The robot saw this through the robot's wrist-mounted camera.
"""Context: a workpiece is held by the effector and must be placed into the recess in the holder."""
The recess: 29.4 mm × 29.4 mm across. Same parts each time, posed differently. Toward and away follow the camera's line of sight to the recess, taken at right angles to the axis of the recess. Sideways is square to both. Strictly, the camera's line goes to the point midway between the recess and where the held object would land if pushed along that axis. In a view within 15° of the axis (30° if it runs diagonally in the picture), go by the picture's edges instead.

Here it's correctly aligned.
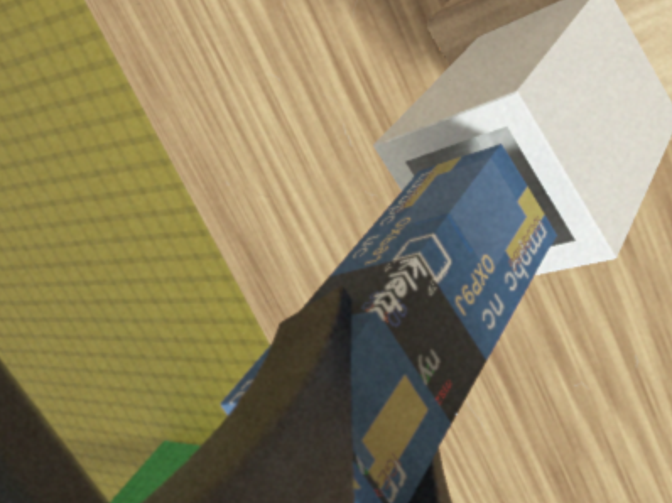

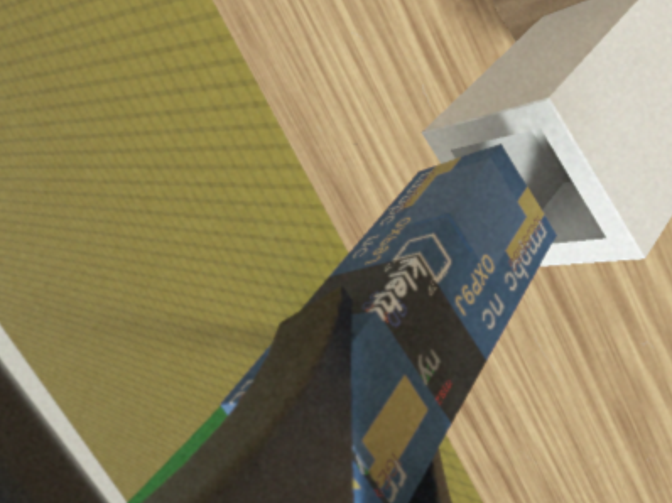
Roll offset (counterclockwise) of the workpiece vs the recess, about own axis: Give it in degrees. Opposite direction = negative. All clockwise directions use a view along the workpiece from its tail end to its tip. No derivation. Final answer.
0
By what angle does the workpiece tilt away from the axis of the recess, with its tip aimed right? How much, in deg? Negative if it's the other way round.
-4
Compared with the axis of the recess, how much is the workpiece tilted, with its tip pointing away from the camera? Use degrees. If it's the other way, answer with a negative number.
10
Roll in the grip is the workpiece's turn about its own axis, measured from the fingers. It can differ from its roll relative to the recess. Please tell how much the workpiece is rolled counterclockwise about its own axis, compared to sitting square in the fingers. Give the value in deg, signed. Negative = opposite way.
0
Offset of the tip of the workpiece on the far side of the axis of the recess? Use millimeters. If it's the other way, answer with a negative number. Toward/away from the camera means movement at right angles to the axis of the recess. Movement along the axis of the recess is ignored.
-3
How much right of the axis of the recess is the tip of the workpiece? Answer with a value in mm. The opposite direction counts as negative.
-5
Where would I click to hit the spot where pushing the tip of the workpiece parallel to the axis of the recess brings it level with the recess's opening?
[513, 171]
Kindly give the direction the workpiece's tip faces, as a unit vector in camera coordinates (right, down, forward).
[0.47, -0.44, 0.77]

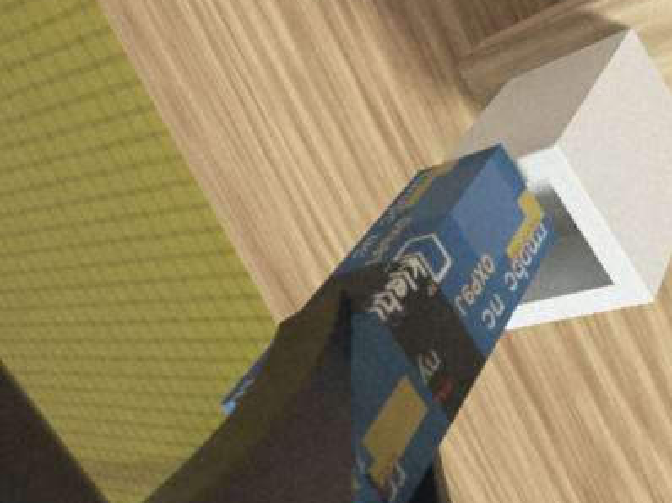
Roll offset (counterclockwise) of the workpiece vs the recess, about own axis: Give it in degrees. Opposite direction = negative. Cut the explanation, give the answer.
-2
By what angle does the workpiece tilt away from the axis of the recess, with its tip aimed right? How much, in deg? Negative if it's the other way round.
0
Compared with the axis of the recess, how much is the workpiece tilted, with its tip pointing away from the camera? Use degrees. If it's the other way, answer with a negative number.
0
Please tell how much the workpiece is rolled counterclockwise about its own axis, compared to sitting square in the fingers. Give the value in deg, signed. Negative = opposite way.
0
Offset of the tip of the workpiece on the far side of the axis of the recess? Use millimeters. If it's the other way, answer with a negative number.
-10
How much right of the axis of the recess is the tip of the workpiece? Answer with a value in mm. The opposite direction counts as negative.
-13
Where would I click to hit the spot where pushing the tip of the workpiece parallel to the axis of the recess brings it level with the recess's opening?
[497, 185]
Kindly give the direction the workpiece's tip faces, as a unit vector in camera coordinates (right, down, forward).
[0.47, -0.44, 0.77]

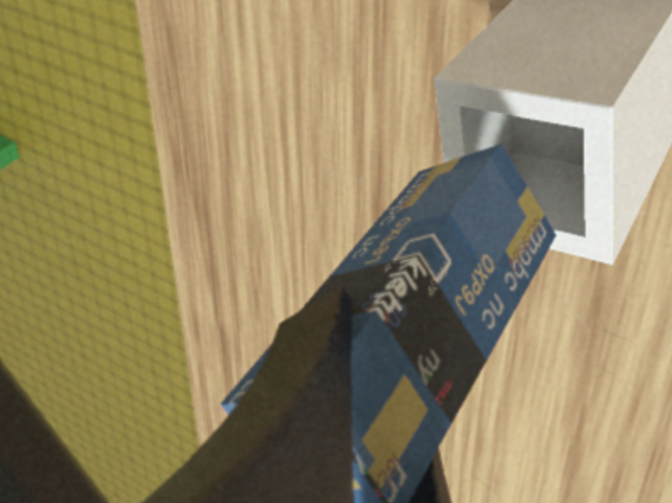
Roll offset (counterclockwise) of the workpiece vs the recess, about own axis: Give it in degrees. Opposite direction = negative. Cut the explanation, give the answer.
29
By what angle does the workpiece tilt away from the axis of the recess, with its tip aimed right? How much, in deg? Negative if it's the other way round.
-1
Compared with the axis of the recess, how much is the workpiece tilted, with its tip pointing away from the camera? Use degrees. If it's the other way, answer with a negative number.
1
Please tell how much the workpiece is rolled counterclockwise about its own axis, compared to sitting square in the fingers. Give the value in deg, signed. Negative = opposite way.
0
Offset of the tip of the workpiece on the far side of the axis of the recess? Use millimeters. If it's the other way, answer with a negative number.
2
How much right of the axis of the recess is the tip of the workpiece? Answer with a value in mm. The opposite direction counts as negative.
-3
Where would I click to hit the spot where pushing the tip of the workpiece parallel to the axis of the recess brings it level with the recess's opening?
[510, 169]
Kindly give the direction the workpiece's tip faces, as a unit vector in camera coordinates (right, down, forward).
[0.47, -0.44, 0.77]

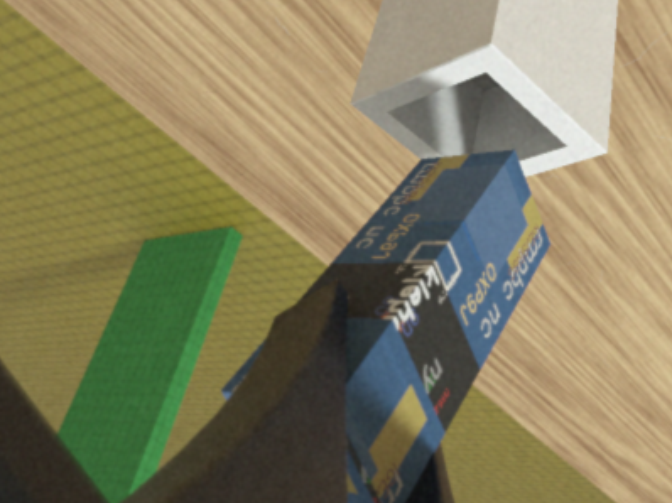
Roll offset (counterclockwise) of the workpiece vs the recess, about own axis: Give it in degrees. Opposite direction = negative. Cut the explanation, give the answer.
-12
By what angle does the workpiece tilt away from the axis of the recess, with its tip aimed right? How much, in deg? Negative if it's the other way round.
17
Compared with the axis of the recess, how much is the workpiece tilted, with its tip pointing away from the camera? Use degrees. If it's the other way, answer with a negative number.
19
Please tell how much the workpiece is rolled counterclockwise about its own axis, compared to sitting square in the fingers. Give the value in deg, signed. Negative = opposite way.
-12
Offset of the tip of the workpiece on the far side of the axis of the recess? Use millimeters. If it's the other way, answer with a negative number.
5
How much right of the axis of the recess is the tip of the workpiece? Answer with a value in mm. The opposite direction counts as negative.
5
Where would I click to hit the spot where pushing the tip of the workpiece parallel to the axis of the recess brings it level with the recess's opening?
[494, 144]
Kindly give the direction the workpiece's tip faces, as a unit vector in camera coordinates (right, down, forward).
[0.47, -0.44, 0.77]

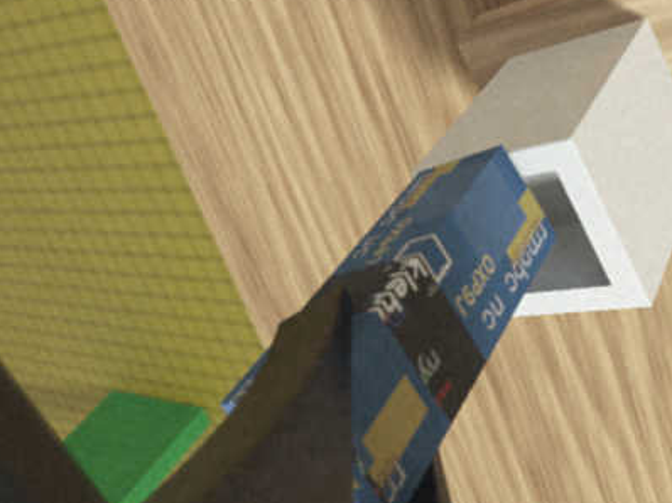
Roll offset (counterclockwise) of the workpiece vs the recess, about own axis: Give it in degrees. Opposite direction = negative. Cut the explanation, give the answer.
5
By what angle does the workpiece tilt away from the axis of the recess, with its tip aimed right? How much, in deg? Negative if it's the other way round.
0
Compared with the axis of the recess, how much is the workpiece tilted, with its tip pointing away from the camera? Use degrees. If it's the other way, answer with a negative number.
0
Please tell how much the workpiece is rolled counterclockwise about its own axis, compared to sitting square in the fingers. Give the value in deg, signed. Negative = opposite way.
0
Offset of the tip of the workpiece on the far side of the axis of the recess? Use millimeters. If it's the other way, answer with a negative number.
-3
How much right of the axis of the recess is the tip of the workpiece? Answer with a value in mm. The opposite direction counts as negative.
-11
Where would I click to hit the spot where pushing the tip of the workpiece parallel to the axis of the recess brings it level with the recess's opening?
[488, 199]
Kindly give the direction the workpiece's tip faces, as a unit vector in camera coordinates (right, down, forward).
[0.47, -0.43, 0.77]
